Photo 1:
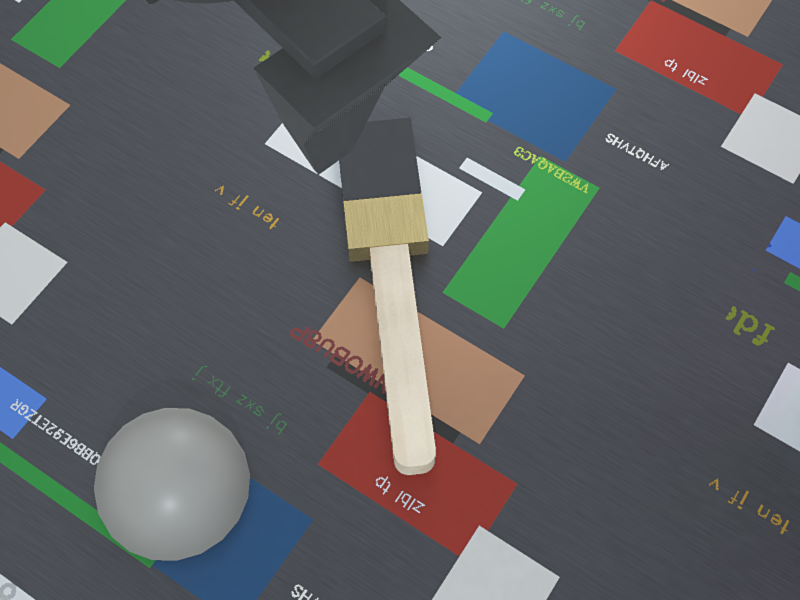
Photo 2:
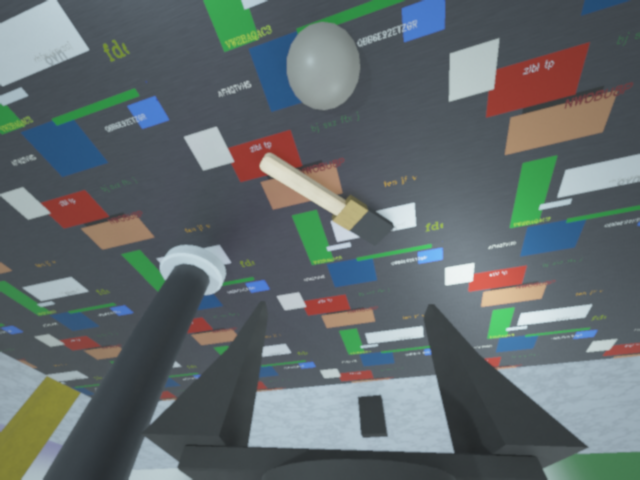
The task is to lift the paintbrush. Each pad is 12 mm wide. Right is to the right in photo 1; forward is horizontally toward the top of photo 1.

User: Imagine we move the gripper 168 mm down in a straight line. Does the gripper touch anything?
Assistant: No.
